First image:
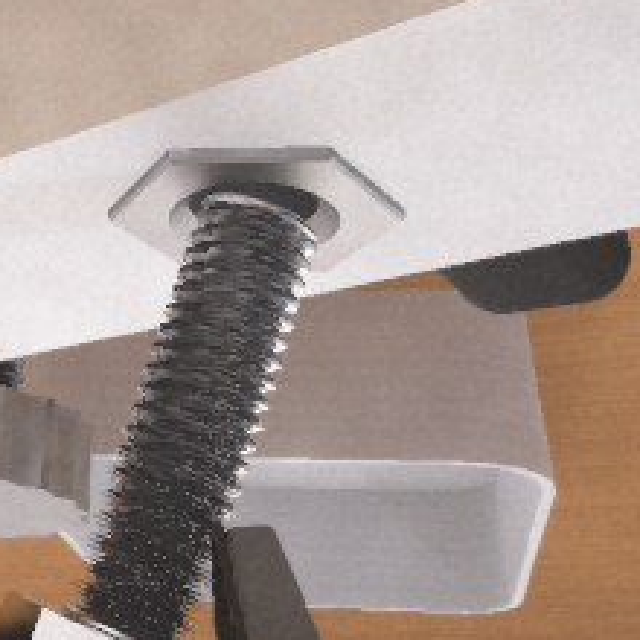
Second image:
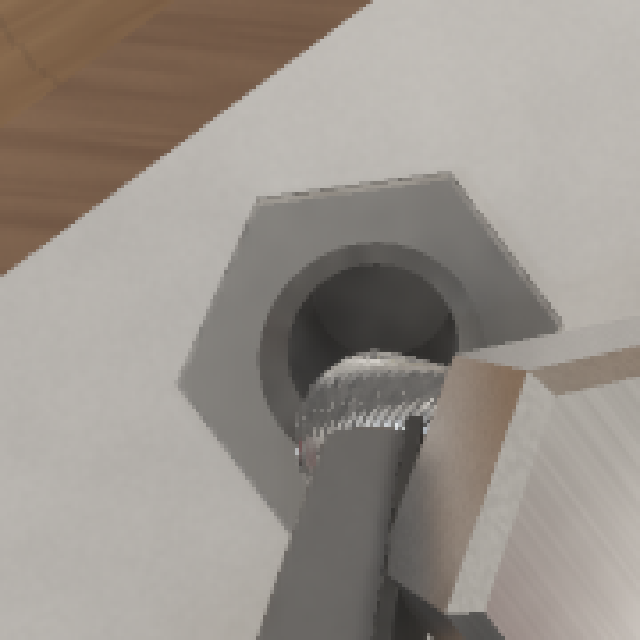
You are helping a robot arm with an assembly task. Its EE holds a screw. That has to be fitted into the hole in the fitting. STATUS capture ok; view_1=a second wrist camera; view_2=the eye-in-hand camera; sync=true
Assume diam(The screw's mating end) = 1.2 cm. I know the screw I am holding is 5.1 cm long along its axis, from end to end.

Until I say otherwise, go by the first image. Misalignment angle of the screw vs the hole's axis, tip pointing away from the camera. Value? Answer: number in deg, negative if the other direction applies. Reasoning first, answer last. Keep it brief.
If it were straight, the screw would be seen about 64° from end-on
It's seen about 72° from end-on
Its back end leans 72 - 64 = 8° farther from the camera, so its tip points closer to the camera
Final answer: -8

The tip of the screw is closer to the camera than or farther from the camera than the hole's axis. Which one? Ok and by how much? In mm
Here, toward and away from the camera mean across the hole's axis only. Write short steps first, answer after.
The first image: tip at (260, 218), hole at (253, 221)
The second image: tip at (368, 431), hole at (372, 355)
Let g be the gap along the axis, d the offset away from the first image's camera, and s the offset to the right in the first image
s ≈ 0.7 mm
In the first image it looks -0.4 mm out along the axis: 0.9 g + 0.43 d = -0.4
In the second image it looks 5.5 mm out along the axis: 0.23 g - 0.94 d + 0.25 s = 5.5
Solving: g = 2.0 mm, d = -5.2 mm
Final answer: 5.2 mm closer

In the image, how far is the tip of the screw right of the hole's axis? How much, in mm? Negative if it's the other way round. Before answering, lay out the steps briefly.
Tip at (260, 218), hole at (253, 221)
Gap along the axis ≈ 2.0 mm
Pushed straight in, it lands at (260, 199)
Its miss has a component of 7.5 px right
Scale that way ≈ 10.14 px/mm
Offset = 7.5 / 10.14 = 0.7 mm
Final answer: 0.7
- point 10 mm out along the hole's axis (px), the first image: (256, 316)
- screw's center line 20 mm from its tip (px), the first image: (195, 418)
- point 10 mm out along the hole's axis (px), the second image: (366, 389)
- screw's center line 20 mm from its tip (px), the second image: (454, 466)
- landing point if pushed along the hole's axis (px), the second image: (369, 424)

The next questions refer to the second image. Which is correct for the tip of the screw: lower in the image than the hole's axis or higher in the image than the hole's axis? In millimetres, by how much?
5.2 mm lower

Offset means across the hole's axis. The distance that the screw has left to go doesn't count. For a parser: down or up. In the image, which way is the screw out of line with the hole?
down

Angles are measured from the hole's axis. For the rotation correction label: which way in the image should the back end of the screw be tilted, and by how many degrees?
Left, 18°

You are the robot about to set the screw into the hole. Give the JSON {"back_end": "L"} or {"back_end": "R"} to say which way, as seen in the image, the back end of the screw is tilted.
{"back_end": "R"}
